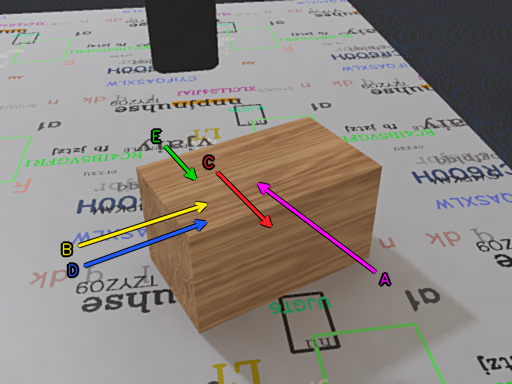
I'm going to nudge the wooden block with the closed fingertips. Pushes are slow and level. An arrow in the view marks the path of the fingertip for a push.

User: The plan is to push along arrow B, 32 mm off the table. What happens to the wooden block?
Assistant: It slides, and turns clockwise by about 10° (seen from above).
